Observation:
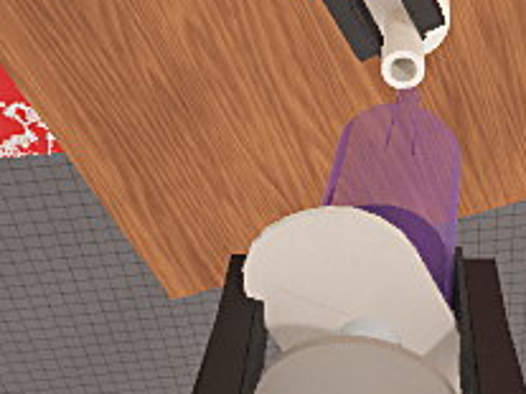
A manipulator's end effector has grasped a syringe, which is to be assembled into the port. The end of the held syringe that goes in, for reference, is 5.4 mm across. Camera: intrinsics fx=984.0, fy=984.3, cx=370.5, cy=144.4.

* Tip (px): (408, 94)
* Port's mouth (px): (403, 69)
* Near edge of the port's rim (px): (403, 57)
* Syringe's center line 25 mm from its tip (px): (398, 159)
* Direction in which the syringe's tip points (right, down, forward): [0.11, -0.52, 0.85]
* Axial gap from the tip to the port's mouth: 11.7 mm
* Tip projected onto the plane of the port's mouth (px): (408, 68)

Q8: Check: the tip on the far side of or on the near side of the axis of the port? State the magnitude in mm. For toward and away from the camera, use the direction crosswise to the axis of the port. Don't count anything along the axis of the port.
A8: 0.3 mm to the near side

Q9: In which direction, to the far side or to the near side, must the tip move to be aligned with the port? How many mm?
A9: 0.3 mm to the far side

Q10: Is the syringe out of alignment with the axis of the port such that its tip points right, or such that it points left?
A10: Right

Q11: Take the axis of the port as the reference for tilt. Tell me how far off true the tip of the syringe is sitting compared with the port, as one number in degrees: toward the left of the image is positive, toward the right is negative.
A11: -4.5°

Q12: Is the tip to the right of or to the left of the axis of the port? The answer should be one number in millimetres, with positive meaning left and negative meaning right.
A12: -1.1

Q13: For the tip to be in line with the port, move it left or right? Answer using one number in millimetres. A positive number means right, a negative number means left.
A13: -1.1
